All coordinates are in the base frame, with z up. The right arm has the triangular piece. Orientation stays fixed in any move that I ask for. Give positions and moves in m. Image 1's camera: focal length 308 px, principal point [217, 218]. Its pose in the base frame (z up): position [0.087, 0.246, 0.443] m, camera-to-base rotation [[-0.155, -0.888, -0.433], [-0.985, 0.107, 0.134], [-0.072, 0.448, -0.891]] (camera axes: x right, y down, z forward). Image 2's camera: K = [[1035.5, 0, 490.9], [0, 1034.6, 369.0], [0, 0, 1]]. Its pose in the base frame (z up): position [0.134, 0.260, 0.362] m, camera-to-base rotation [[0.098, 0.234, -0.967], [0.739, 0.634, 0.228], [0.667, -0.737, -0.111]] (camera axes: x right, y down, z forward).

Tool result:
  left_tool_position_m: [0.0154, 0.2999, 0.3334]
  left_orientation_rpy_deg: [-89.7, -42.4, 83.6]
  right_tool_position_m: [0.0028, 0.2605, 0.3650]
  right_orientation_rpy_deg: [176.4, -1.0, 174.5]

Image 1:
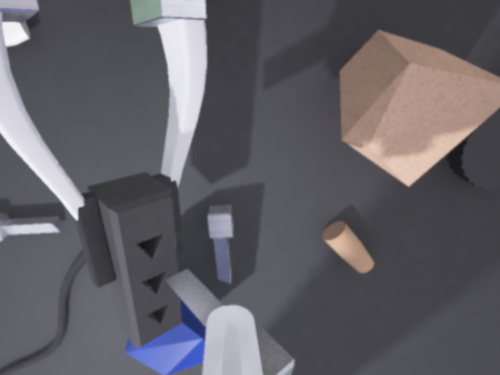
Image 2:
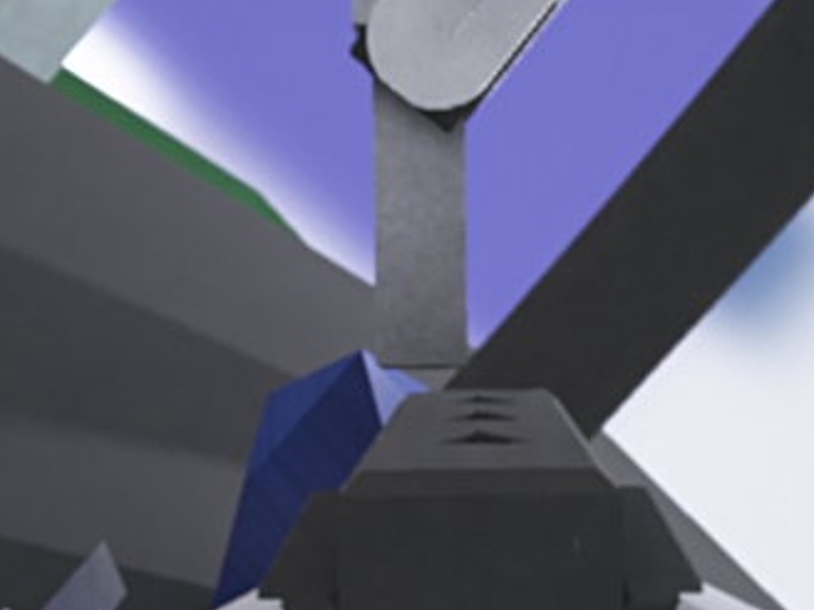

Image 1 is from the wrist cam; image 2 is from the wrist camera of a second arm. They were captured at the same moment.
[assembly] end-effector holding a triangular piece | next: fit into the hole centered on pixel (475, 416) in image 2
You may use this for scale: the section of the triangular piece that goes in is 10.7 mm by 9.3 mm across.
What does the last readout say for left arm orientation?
[-89.7, -42.4, 83.6]
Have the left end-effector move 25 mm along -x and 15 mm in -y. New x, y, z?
[-0.0096, 0.2849, 0.3334]
